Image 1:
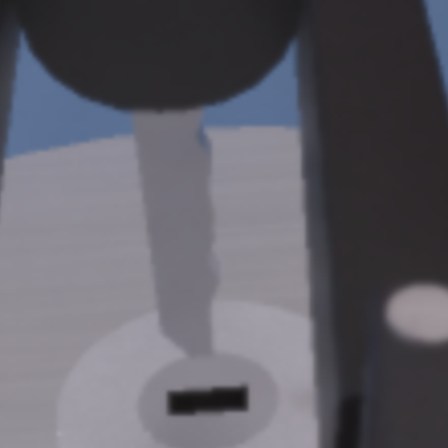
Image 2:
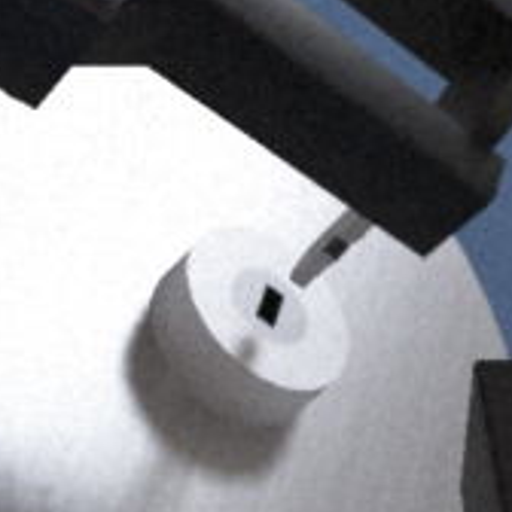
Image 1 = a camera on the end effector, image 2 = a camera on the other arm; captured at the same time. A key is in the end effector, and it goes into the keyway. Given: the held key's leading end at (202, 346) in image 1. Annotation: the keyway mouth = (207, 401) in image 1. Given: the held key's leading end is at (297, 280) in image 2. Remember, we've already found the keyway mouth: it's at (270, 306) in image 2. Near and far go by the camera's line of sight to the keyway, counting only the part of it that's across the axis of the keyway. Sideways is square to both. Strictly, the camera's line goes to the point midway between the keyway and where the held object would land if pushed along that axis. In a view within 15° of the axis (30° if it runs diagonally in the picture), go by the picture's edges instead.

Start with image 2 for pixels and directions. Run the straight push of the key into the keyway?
Yes. It's lined up and straight, so slide it straight in.
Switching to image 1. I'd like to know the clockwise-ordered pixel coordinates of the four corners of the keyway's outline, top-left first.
(167, 391), (248, 385), (248, 411), (166, 416)
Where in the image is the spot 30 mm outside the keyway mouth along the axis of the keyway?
(172, 124)
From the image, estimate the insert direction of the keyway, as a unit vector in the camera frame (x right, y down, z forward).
[0.08, 0.83, 0.56]
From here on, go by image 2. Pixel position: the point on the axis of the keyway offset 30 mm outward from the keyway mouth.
(408, 173)
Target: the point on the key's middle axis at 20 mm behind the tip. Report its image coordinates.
(389, 191)
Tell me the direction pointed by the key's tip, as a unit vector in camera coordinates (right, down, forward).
[-0.58, 0.49, 0.65]
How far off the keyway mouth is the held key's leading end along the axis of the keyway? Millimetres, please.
6.3 mm
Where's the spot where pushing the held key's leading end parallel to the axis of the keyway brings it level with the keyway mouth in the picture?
(269, 306)
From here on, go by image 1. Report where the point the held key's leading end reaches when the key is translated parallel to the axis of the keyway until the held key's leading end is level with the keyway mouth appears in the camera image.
(209, 401)
